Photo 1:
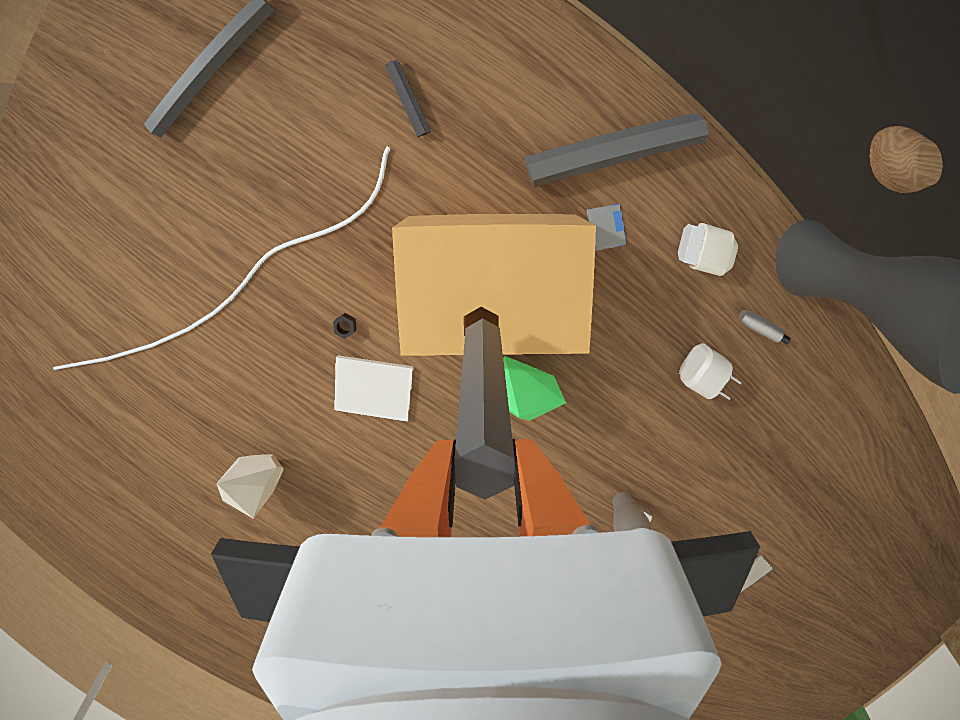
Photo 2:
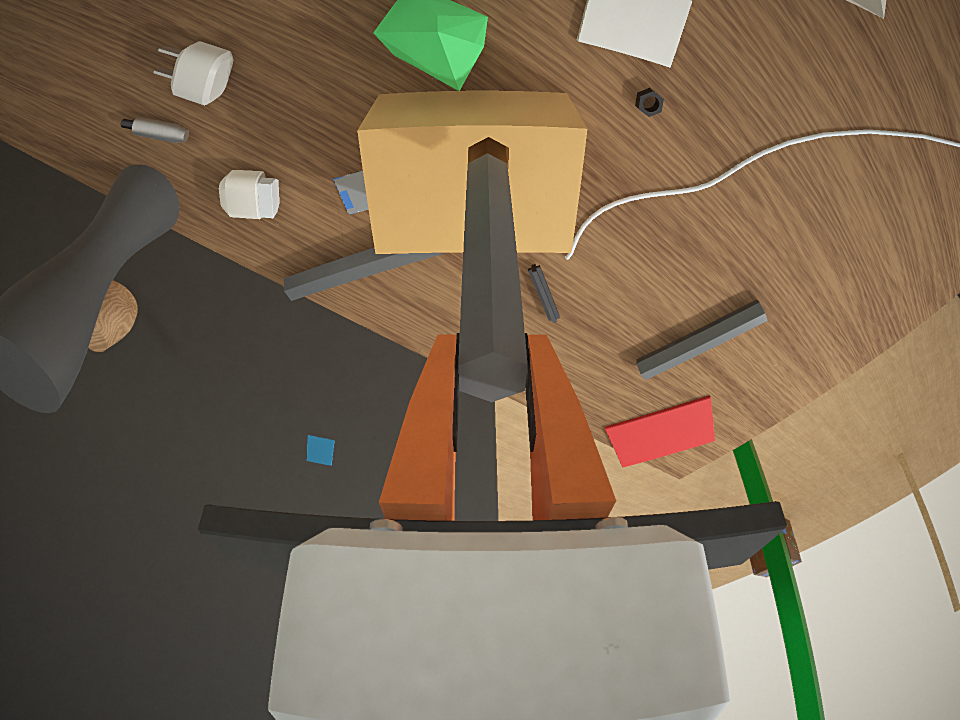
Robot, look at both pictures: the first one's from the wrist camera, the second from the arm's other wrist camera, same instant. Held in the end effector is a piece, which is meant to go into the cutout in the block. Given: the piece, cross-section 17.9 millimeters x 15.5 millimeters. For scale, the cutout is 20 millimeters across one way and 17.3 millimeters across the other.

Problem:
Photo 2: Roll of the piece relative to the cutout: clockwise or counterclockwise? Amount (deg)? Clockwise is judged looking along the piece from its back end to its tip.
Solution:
0°

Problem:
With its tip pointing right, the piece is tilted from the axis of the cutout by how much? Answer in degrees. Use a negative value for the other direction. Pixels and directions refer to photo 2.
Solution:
0

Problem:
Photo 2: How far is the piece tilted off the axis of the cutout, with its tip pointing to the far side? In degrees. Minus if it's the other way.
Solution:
0
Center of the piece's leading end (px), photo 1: (482,337)
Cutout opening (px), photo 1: (481,325)
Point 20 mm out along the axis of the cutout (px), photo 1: (481,340)
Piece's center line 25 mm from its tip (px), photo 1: (483,357)
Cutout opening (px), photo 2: (488,158)
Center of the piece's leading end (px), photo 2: (487,173)
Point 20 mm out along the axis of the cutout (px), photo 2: (489,178)
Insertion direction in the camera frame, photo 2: [-0.01, -0.74, 0.68]
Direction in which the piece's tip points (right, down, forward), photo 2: [0.00, -0.74, 0.68]
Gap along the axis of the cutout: 16 mm
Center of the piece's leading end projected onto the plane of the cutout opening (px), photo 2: (486,157)
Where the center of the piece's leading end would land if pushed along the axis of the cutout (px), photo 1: (482,326)

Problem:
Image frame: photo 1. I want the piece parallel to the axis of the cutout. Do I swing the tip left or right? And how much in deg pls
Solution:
0°
